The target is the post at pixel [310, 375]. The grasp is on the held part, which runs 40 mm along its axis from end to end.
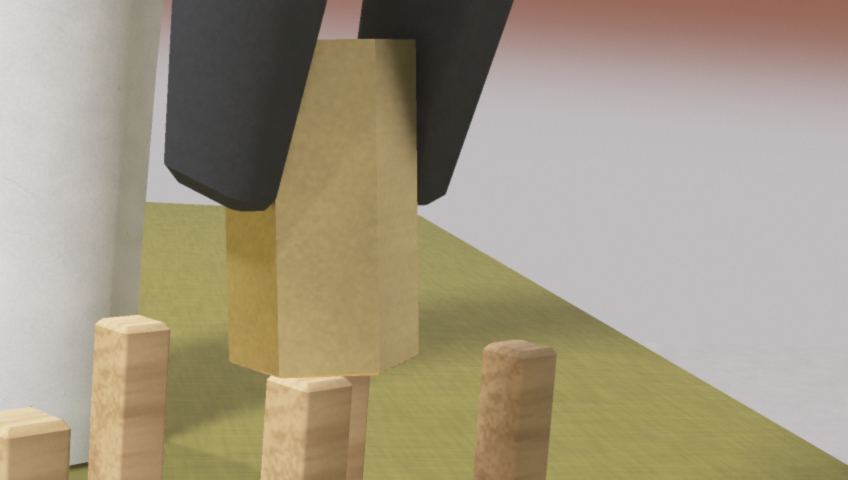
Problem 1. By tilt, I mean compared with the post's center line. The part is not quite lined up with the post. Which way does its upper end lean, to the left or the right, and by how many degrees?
To the left, 5°
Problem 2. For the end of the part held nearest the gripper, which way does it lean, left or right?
left
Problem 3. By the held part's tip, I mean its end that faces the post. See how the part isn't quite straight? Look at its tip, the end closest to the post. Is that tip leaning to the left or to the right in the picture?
Right
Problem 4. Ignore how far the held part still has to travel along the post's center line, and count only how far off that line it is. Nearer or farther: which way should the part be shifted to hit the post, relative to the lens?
Farther
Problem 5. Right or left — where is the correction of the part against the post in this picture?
Left
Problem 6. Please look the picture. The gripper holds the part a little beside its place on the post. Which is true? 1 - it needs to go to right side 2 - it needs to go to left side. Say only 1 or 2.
2
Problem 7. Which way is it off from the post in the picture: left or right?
Right
